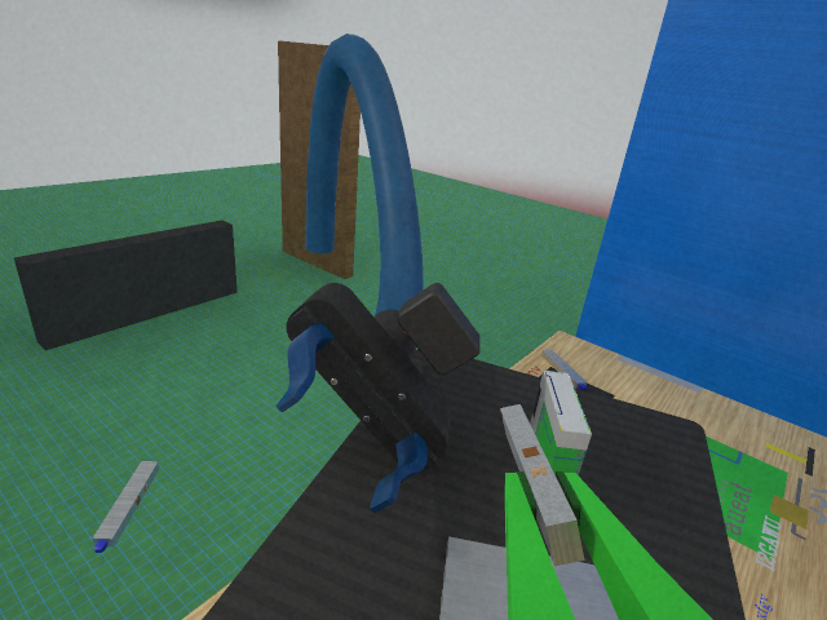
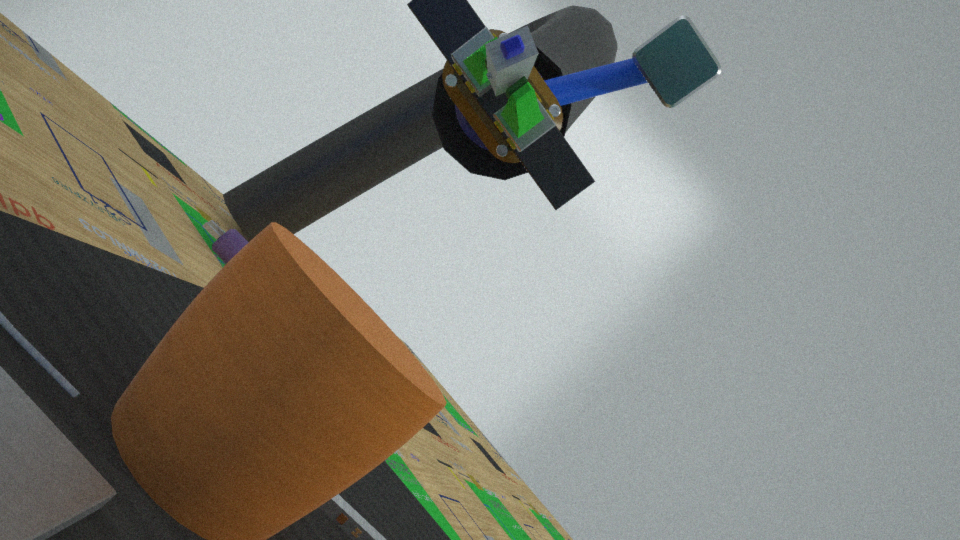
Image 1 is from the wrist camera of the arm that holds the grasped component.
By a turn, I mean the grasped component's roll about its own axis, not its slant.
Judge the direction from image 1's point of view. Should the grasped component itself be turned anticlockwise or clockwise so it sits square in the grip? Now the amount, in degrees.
14 degrees clockwise
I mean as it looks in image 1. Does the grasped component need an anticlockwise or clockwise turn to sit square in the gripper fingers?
clockwise
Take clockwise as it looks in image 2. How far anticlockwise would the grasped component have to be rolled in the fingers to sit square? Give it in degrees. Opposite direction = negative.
14
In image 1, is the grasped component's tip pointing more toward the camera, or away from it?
away
